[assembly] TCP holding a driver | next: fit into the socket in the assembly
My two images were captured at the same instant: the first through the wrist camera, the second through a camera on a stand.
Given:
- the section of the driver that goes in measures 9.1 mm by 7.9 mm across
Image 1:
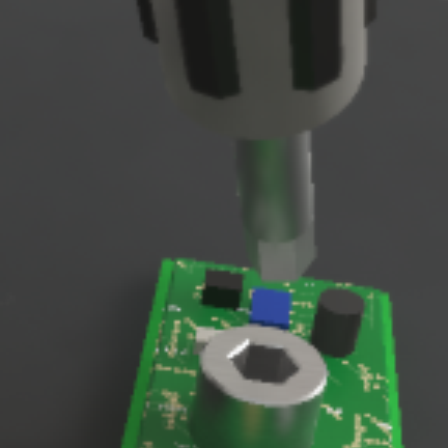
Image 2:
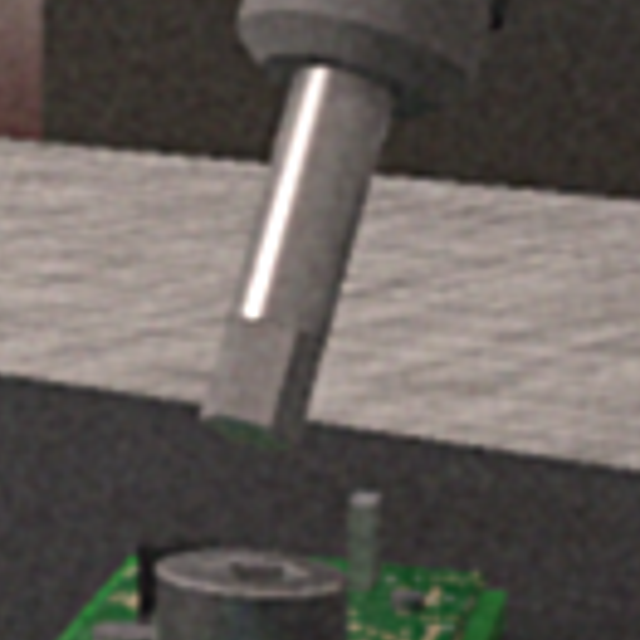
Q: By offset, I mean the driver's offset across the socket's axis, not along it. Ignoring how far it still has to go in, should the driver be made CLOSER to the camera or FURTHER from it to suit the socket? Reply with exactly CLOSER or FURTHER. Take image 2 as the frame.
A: FURTHER
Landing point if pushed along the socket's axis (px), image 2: [246, 581]
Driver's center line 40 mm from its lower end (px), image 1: [262, 47]
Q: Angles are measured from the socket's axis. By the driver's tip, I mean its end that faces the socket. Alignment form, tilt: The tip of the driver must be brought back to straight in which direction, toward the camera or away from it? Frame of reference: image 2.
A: The tip must be brought back 23° away from the camera.
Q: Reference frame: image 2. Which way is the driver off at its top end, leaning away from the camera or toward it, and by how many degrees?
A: Away from the camera, 23°
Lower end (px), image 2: [247, 436]
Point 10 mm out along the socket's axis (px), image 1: [277, 300]
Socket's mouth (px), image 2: [251, 569]
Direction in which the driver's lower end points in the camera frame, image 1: [0.01, 0.62, 0.78]
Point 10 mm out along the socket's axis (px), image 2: [252, 462]
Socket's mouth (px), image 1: [264, 361]
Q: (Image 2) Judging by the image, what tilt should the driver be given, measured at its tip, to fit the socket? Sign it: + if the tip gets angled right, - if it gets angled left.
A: 14°
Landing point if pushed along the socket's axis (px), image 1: [265, 340]
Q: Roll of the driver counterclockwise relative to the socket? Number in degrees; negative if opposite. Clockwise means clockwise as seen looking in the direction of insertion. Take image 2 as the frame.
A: 0
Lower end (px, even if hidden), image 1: [281, 258]
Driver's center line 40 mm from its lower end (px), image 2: [359, 34]
